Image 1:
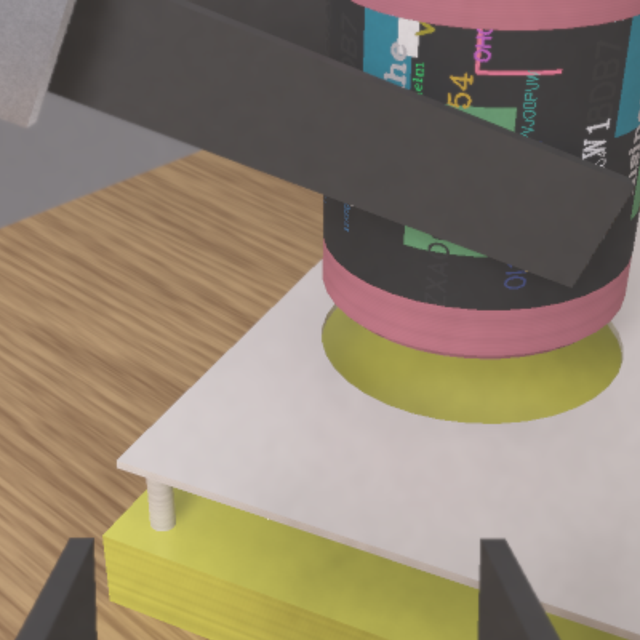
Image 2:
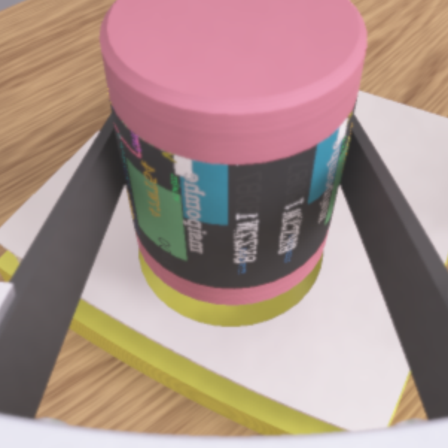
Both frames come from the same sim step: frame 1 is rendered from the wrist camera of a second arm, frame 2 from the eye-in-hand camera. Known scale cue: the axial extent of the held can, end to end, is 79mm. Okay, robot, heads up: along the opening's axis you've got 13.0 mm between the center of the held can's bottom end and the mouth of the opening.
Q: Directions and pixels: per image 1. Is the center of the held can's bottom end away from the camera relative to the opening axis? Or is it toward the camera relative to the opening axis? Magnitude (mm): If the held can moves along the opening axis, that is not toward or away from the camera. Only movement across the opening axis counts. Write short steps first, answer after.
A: Image 1: leading end at (471, 282), opening at (470, 336)
Image 2: leading end at (231, 224), opening at (231, 244)
Let g be the gap along the axis, d the offset away from image 1's camera, and s the offset to the right in image 1
s ≈ -0.8 mm
In image 1 it looks 10.9 mm out along the axis: 0.85 g + 0.53 d = 10.9
In image 2 it looks 0.1 mm across the axis (right is positive): -0.98 d + 0.18 s = 0.1
Solving: g = 13.0 mm, d = -0.2 mm
So: toward, 0.2 mm

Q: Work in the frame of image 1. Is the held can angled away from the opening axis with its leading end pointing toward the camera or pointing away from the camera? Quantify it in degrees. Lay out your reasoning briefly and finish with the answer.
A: Leading end at (471, 282)
50 mm back along its center line: (492, 44)
If it were straight, that would be at (492, 43)
The difference has a component of 0.3 px toward the camera
At about 1.85 px/mm, that's 0.3 / 1.85 = 0.2 mm
Its top leans asin(0.2 / 50) = 0° that way
So: 0 degrees
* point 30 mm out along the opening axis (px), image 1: (481, 207)
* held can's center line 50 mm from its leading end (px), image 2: (232, 109)
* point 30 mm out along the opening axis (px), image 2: (231, 189)
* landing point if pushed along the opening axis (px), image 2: (231, 246)
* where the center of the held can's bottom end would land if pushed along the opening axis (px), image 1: (466, 336)
